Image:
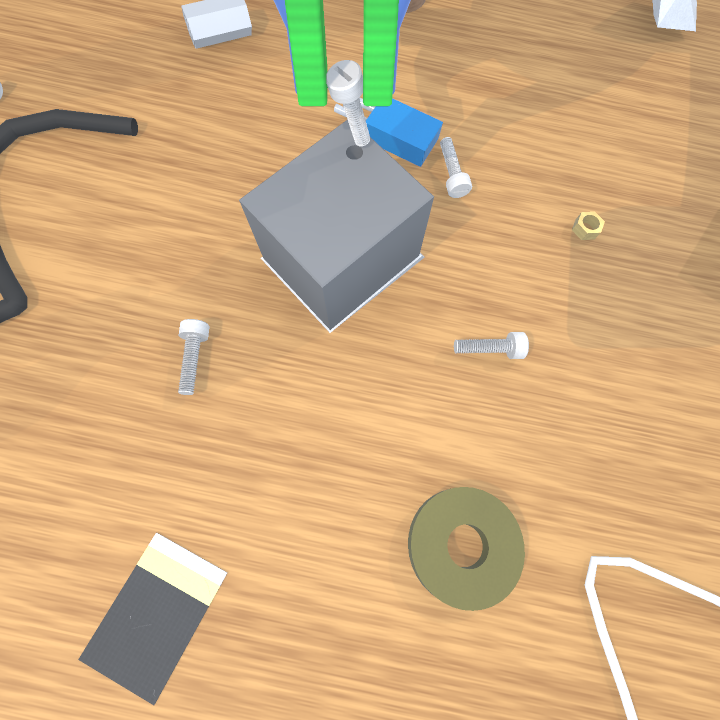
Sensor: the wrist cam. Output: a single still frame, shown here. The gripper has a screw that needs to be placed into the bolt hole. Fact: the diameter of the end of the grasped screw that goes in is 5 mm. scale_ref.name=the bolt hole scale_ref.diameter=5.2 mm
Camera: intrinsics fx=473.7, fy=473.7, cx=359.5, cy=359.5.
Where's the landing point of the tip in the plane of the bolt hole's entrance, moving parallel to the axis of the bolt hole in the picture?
[362, 143]

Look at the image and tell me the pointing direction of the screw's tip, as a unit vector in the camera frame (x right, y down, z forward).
[0.21, 0.25, 0.94]

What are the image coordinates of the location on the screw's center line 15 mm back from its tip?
[351, 102]

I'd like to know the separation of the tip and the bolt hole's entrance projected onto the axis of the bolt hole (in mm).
1.6

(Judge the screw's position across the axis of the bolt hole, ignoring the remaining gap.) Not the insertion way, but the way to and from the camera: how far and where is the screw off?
3.2 mm too far from the camera

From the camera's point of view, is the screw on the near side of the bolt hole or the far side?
The far side.

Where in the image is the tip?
[362, 140]

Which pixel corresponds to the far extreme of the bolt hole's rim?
[354, 145]

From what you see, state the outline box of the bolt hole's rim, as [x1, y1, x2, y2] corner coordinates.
[345, 145, 363, 159]

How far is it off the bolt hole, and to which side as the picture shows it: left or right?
2.5 mm to the right

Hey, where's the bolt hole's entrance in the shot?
[354, 152]

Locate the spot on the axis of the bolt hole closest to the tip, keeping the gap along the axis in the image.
[354, 148]

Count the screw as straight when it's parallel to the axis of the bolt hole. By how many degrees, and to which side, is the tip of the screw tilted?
12° to the right

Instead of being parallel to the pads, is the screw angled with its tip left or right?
Right
